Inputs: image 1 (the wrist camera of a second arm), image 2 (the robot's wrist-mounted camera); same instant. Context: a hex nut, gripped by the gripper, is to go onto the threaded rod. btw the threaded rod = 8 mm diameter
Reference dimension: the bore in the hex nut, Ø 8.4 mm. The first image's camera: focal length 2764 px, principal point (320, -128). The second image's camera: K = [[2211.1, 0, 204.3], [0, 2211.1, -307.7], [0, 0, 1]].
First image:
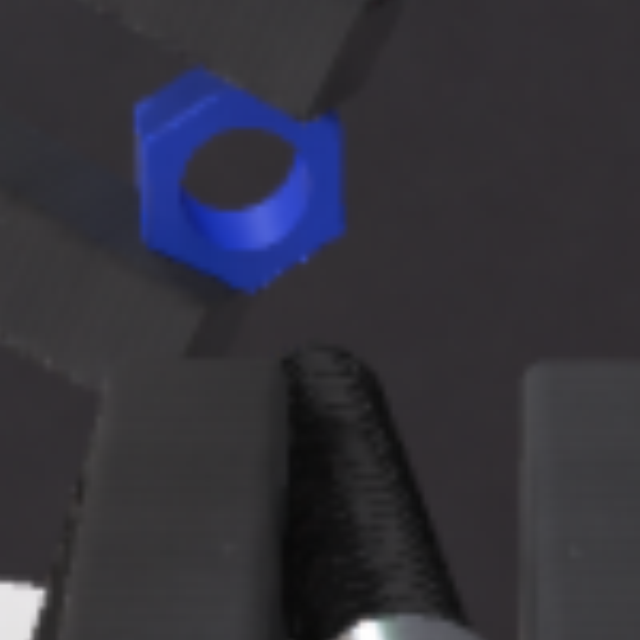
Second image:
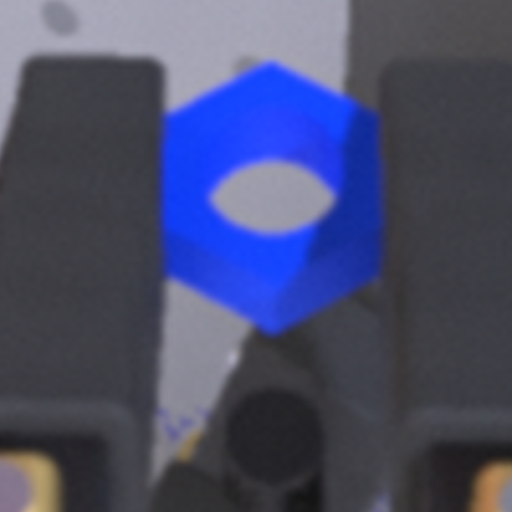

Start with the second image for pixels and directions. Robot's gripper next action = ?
It's lined up and straight, so slide it straight on.
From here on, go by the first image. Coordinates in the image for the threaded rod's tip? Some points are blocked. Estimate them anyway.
(310, 409)
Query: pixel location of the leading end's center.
(244, 188)
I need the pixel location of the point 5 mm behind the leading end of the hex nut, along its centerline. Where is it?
(236, 161)
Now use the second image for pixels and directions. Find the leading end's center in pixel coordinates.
(272, 222)
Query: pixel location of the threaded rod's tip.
(273, 436)
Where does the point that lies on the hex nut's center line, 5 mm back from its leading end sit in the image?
(272, 182)
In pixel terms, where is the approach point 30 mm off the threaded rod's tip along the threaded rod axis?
(272, 243)
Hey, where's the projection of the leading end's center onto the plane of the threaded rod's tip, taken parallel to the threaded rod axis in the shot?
(273, 436)
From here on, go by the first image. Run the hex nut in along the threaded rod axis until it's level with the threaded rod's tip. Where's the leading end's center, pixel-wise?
(310, 409)
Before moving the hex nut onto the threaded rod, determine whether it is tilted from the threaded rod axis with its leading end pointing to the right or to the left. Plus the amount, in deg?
0°
